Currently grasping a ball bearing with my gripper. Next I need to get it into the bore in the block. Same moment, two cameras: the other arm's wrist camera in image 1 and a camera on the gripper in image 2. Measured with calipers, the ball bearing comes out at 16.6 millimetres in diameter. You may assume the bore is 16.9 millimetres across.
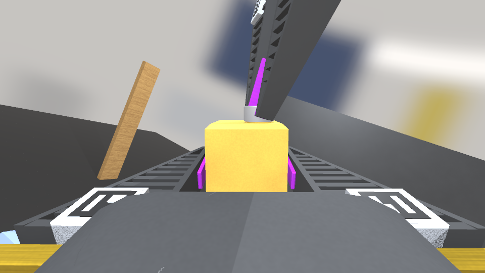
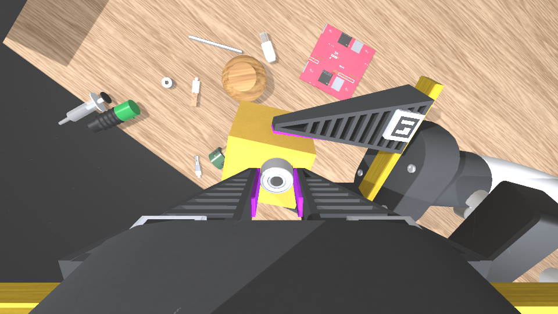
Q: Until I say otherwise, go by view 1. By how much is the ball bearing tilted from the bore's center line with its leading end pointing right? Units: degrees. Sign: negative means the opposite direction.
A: 0.0
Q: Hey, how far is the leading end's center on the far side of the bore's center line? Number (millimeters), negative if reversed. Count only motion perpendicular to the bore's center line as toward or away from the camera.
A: 0.0
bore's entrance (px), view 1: [258, 122]
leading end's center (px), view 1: [258, 121]
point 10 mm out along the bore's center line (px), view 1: [259, 103]
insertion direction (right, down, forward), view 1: [0.00, 0.99, 0.12]
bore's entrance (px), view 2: [277, 170]
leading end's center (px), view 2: [276, 171]
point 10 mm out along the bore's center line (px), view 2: [276, 183]
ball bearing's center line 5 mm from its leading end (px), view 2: [276, 177]
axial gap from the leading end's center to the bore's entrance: 0.5 mm
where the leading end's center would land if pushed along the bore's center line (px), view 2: [276, 170]
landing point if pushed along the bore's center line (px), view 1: [258, 122]
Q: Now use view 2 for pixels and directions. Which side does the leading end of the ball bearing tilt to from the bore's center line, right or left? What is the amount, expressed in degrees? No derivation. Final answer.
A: 0.0°
